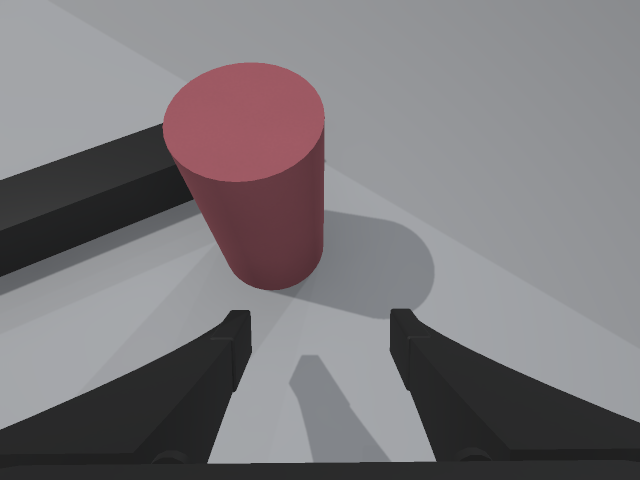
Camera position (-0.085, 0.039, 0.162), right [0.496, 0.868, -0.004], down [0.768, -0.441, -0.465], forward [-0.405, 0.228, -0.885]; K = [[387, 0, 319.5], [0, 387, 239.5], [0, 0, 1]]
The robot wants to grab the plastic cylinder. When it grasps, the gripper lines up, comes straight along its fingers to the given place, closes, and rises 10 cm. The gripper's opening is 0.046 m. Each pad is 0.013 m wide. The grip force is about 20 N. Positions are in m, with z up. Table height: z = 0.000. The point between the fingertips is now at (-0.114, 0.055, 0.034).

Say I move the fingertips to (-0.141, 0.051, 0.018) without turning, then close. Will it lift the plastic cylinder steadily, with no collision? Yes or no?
No

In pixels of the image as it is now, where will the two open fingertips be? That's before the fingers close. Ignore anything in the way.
(221, 287) and (337, 286)

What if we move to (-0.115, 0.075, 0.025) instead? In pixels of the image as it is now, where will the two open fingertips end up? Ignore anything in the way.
(303, 306) and (428, 305)

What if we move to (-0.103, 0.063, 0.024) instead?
(291, 354) and (423, 352)

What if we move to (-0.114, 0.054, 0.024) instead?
(253, 340) and (382, 339)
